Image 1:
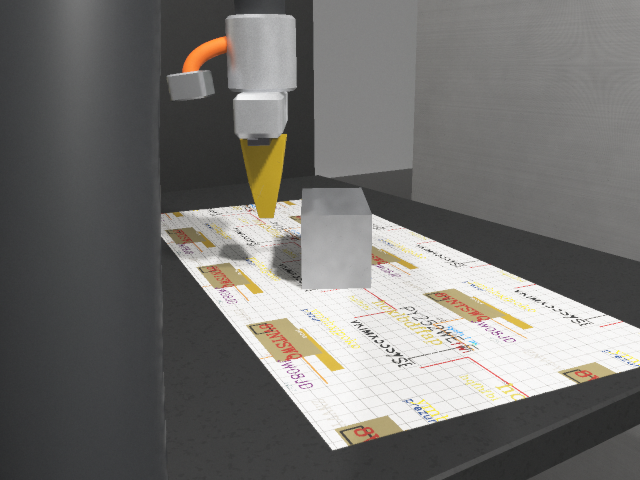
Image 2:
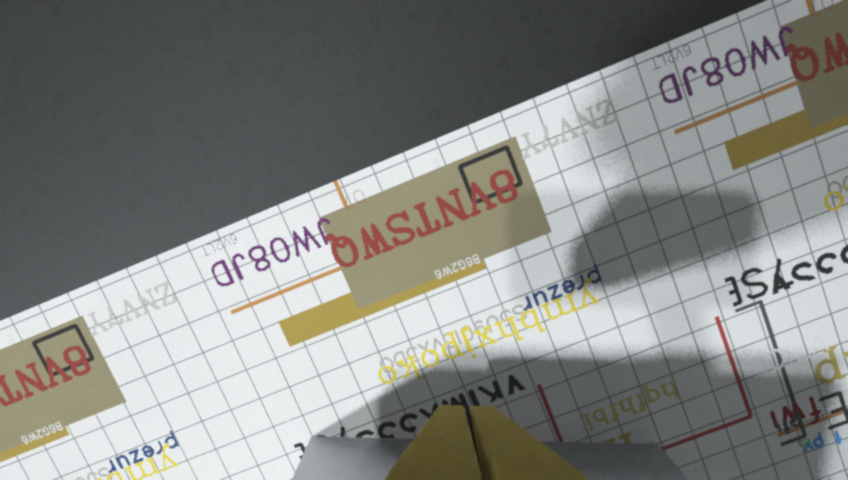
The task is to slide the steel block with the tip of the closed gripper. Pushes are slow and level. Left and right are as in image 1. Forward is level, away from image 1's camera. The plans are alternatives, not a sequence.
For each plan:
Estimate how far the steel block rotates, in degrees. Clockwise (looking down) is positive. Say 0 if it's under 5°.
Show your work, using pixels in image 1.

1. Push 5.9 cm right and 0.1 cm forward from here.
Center of mass: (334, 234)
Path: (266, 217) to (327, 216)
Looking along the push, its line passes 1.2 cm right of the center of mass.
Pushing on the right turns it counterclockwise.
Answer: -7

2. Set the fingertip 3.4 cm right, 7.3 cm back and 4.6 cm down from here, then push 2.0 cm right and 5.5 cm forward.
Center of mass: (334, 234)
Path: (300, 287) to (322, 267)
The line of the push goes through the center of mass.
That leaves almost no lever to turn it.
Answer: 0

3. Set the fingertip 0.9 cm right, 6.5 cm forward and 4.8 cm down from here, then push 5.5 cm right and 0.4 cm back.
Center of mass: (334, 234)
Path: (281, 246) to (332, 246)
Looking along the push, its line passes 4.8 cm left of the center of mass.
Pushing on the left turns it clockwise.
Answer: 32

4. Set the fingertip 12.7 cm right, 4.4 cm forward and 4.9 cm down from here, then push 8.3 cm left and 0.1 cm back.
Center of mass: (334, 234)
Path: (390, 251) to (312, 252)
Looking along the push, its line passes 3.1 cm right of the center of mass.
Pushing on the right turns it counterclockwise.
Answer: -46

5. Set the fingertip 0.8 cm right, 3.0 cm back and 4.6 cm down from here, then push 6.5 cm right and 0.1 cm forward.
Center of mass: (334, 234)
Path: (273, 272) to (342, 271)
Looking along the push, its line passes 4.2 cm right of the center of mass.
Pushing on the right turns it counterclockwise.
Answer: -38

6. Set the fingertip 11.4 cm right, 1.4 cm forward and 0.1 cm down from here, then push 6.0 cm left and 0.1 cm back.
Center of mass: (334, 234)
Path: (382, 214) to (322, 215)
The line of the push goes through the center of mass.
That leaves almost no lever to turn it.
Answer: 0
